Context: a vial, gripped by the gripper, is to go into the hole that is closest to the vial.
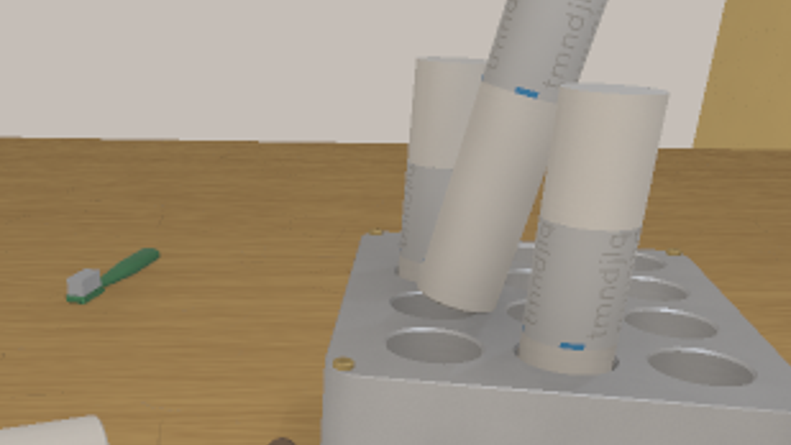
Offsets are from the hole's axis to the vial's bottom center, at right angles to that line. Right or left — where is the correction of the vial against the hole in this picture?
Left
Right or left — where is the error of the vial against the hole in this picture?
Right
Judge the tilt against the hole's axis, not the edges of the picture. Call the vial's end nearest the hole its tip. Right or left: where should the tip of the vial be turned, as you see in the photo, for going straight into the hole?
right
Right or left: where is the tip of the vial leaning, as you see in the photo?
left
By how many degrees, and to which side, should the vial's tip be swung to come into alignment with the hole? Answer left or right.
12 degrees, right
